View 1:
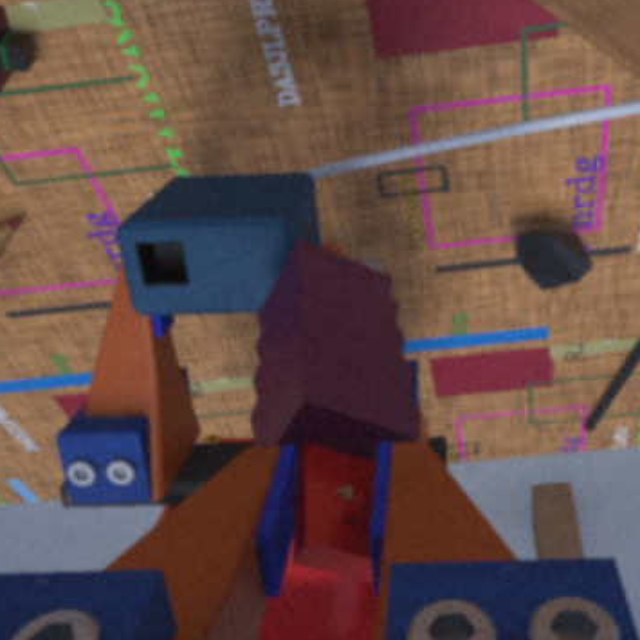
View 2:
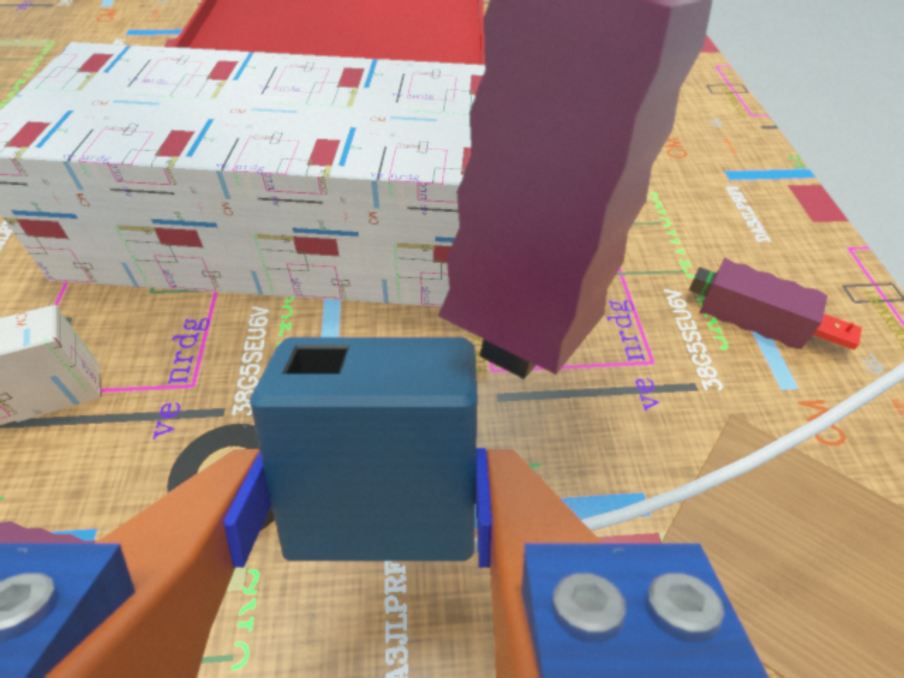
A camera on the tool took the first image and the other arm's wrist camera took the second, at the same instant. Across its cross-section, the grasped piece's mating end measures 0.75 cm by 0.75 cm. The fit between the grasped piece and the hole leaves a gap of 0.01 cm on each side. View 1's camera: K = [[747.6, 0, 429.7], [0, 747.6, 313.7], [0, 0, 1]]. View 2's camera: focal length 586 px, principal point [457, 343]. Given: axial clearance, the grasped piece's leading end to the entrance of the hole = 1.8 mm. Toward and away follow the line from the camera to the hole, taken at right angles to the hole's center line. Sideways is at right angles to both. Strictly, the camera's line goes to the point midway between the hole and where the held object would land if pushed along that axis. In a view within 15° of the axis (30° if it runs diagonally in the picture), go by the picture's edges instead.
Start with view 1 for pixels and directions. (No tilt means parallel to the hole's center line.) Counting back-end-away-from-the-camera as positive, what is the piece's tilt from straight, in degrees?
2 degrees
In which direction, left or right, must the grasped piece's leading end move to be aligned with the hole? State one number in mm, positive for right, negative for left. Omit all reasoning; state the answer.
-25.3
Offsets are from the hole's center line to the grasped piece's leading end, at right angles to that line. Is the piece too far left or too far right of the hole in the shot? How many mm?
Right, 25.3 mm
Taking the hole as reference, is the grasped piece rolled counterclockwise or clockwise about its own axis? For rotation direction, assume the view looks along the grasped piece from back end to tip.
clockwise
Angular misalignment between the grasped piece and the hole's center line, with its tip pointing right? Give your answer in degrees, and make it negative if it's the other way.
-12
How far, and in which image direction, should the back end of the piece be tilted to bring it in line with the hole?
12° to the left
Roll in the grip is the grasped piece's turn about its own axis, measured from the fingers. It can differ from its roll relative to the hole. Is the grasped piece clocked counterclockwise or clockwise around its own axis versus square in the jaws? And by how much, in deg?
32° clockwise
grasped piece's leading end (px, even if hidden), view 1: [323, 274]
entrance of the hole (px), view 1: [162, 264]
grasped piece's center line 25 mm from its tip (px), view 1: [328, 358]
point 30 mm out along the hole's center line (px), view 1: [96, 340]
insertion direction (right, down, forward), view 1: [0.00, -0.43, 0.90]
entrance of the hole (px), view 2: [317, 358]
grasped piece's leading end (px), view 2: [513, 356]
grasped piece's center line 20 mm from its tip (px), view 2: [545, 234]
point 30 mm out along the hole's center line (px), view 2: [288, 154]
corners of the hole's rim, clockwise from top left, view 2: [297, 345], [347, 345], [338, 372], [284, 372]
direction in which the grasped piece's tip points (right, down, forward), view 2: [-0.14, 0.77, 0.62]
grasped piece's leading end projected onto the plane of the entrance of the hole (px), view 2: [512, 366]
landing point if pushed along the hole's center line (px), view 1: [324, 271]
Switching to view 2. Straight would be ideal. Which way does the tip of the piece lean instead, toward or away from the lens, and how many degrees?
Away from the lens, 10°
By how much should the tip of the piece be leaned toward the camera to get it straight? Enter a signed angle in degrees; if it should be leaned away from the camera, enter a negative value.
10°
